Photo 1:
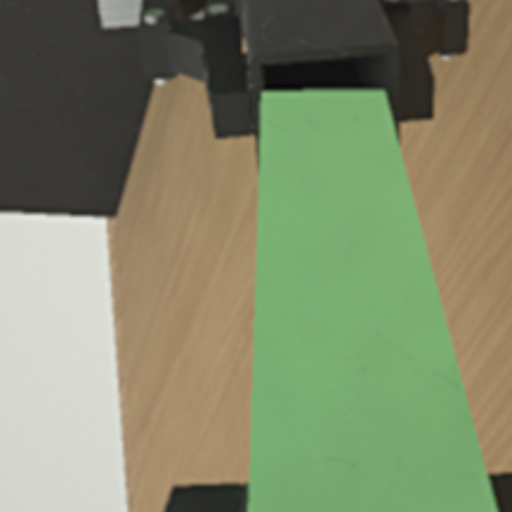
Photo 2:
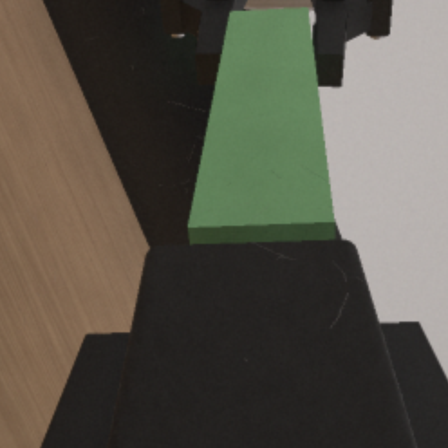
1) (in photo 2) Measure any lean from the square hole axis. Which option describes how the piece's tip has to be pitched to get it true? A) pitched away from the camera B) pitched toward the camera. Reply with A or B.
B
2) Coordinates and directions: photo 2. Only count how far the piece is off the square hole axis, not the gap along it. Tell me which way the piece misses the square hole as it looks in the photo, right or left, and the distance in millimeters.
Right, 2 millimeters
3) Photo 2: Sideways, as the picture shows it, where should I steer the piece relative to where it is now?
Further left
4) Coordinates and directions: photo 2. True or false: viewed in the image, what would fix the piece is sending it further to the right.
False
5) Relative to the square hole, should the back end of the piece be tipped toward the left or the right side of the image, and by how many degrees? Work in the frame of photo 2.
Toward the left side, 3.9 degrees
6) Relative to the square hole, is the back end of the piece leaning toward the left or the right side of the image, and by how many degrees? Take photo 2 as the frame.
Toward the right side, 3.9 degrees
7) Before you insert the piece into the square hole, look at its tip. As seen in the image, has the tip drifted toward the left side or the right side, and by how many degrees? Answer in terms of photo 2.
The left side, 3.9 degrees
